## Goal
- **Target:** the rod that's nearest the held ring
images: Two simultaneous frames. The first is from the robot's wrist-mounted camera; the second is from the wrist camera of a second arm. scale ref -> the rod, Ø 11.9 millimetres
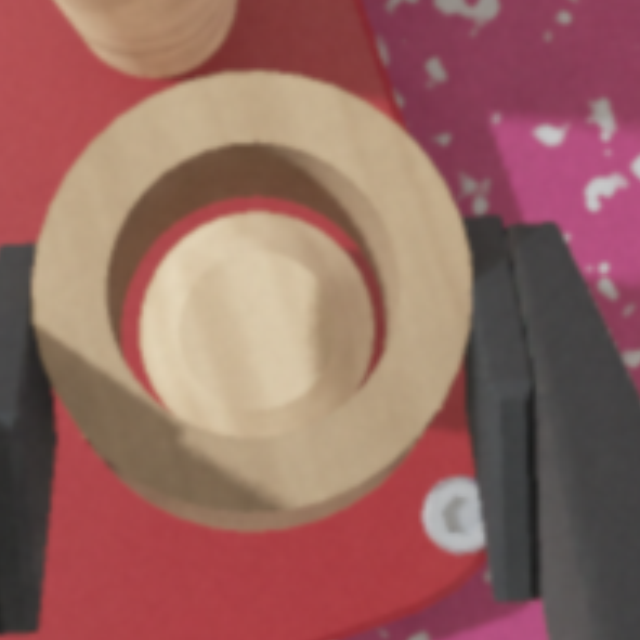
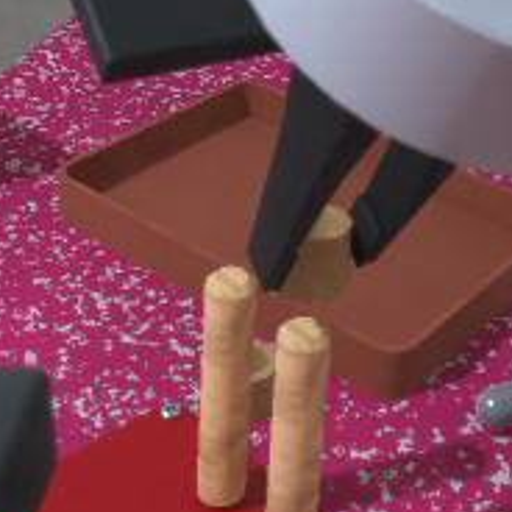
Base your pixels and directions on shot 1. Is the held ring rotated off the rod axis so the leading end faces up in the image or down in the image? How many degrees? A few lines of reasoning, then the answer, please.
Leading end at (254, 328)
10 mm back along its center line: (253, 300)
If it were straight, that would be at (251, 330)
The difference has a component of 29.3 px up in the image
At about 23.51 px/mm, that's 29.3 / 23.51 = 1.2 mm
Its tail end leans asin(1.2 / 10) = 7° that way, so its leading end points down in the image
Final answer: 7° down
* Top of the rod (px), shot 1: (256, 330)
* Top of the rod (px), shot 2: (305, 327)
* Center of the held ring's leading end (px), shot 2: (307, 282)
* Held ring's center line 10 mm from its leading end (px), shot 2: (308, 240)
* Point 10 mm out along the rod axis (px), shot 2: (307, 289)
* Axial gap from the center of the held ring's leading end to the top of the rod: 11.7 mm
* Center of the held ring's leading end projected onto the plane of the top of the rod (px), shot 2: (304, 327)
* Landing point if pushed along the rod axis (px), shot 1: (256, 327)
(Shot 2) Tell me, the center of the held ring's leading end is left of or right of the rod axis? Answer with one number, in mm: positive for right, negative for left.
-0.1
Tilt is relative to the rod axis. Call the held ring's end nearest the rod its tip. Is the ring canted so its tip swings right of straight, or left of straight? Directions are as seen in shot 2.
Right
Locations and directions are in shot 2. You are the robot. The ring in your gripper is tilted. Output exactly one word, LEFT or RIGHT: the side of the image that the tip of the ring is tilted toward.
RIGHT
